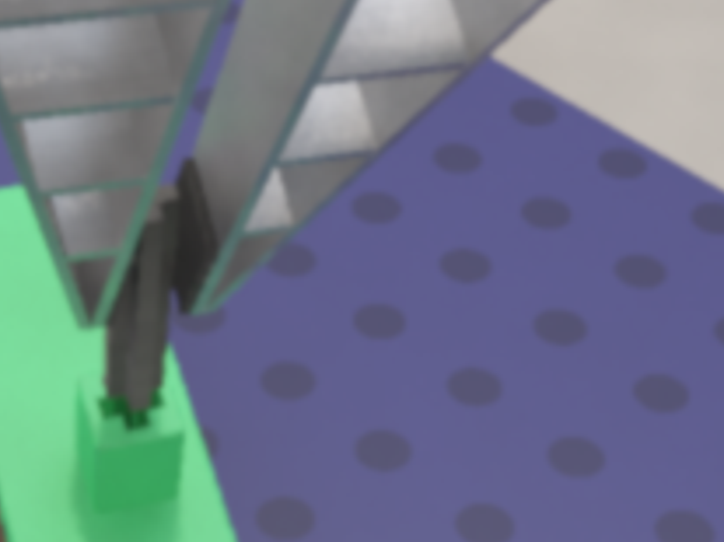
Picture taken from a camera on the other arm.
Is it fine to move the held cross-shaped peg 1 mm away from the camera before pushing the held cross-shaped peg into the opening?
Yes. It's already straight, so go ahead.
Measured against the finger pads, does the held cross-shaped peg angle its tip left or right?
Right
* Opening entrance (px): [131, 402]
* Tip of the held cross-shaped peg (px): [133, 385]
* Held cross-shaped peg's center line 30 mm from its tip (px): [141, 254]
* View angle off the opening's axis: 34°
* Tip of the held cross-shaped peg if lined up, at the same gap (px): [132, 382]
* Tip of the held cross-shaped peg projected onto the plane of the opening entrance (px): [132, 405]
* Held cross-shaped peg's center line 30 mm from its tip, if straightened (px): [140, 254]
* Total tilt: 0°
